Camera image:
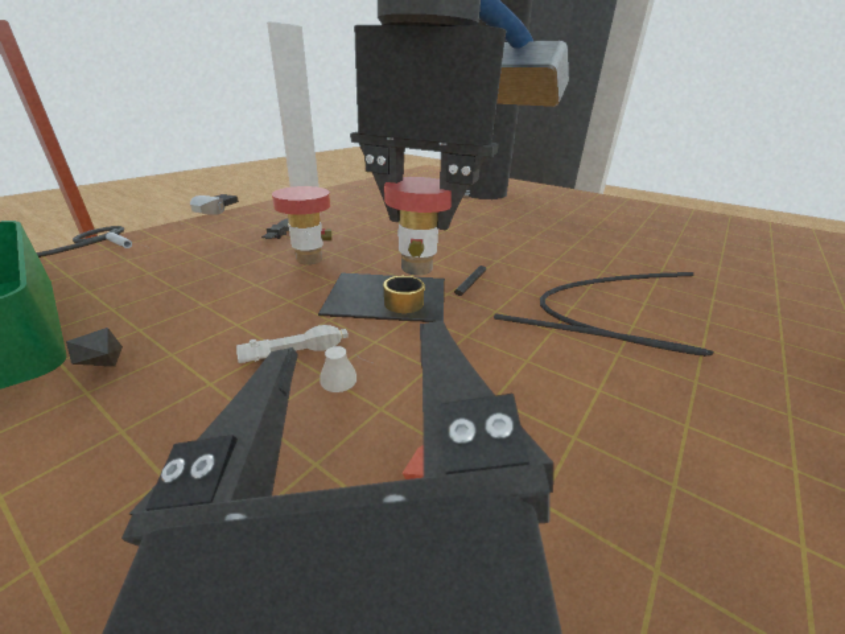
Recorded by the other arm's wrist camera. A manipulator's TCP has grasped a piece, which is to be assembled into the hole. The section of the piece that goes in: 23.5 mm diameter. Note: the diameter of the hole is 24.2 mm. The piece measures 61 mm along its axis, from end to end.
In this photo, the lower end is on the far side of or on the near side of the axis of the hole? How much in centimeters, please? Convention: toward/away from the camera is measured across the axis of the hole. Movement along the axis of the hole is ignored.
1.28 cm to the far side
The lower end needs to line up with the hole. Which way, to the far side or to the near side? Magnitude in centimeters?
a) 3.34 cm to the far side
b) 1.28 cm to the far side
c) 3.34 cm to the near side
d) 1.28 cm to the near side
d
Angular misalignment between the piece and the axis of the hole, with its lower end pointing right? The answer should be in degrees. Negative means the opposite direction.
-1
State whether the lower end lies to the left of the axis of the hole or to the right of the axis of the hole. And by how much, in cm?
0.93 cm right
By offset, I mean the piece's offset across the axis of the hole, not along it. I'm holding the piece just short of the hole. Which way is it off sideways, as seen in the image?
Right.
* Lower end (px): (416, 268)
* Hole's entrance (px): (404, 284)
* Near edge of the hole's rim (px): (403, 291)
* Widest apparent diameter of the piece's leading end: 30 px
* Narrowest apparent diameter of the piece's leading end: 12 px
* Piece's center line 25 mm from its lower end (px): (418, 236)
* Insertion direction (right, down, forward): [-0.03, 0.85, 0.52]
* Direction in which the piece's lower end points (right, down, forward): [-0.04, 0.85, 0.53]
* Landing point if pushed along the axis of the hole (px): (416, 276)
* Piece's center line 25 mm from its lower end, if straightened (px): (417, 236)
